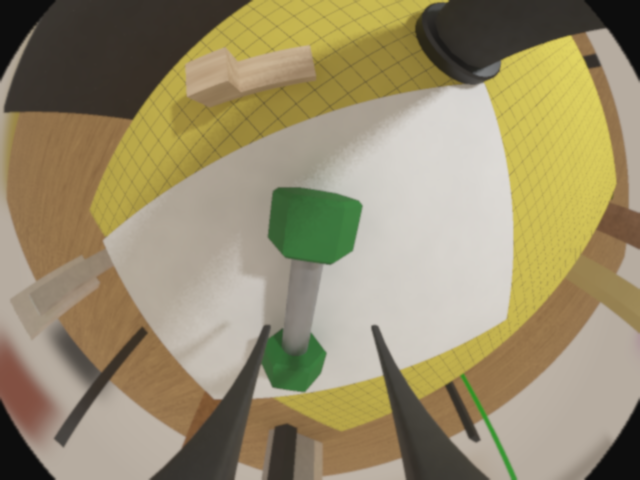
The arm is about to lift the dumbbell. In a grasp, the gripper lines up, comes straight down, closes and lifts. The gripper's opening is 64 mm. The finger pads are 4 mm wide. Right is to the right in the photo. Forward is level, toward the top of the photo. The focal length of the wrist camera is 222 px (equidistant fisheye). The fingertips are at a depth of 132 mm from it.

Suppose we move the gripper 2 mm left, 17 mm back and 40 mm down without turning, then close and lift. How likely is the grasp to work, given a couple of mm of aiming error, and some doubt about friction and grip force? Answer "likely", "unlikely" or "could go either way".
could go either way

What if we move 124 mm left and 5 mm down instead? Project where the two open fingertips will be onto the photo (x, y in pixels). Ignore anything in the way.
(136, 303) and (194, 313)
